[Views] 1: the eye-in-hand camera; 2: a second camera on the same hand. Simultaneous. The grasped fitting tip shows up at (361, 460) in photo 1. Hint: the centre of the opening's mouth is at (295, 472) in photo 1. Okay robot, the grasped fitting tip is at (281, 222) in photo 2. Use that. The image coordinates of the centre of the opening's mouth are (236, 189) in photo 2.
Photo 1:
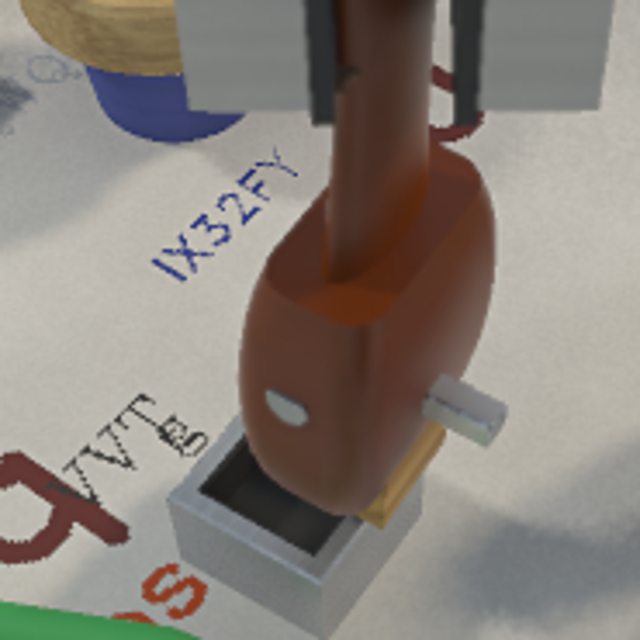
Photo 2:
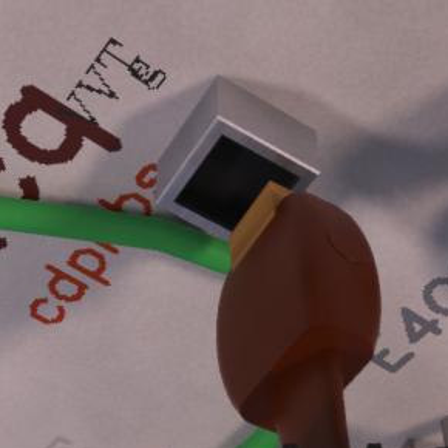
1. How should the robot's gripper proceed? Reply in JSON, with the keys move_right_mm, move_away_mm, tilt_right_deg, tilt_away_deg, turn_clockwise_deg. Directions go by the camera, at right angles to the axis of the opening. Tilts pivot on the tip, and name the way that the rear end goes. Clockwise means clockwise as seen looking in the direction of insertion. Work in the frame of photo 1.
{"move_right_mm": -7.3, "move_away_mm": 3.1, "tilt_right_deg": -3, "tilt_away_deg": 1, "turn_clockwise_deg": 2}
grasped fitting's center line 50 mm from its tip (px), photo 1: (381, 129)
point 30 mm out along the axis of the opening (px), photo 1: (277, 302)
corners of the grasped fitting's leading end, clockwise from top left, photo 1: (343, 395), (440, 446), (380, 529), (282, 475)
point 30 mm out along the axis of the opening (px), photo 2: (237, 302)
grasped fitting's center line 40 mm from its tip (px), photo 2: (306, 390)
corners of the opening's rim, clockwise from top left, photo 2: (223, 138), (296, 178), (248, 237), (177, 200)
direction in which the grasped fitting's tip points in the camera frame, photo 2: [-0.05, -0.70, 0.71]
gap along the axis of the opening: 6.1 mm
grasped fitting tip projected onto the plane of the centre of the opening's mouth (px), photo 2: (279, 201)
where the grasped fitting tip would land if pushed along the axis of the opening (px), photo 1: (362, 490)

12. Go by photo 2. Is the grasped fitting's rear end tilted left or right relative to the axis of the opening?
right

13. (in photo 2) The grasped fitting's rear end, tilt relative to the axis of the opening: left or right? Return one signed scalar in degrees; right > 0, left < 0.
+3
